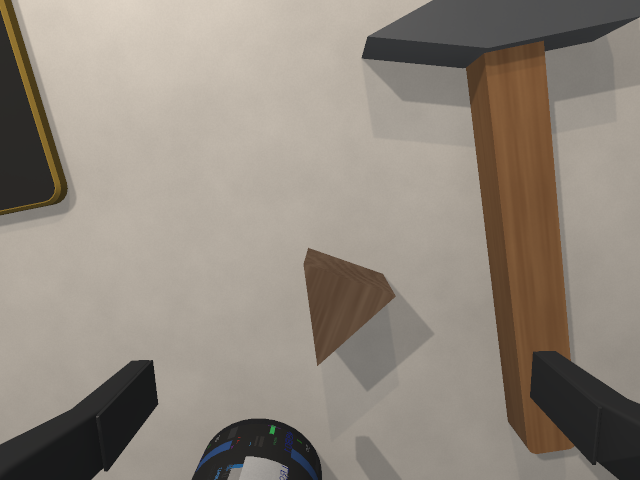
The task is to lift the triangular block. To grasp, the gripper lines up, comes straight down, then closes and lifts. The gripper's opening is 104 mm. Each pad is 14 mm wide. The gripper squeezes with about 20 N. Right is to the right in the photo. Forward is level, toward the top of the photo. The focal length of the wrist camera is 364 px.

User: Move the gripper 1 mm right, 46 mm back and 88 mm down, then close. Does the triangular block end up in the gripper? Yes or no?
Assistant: No
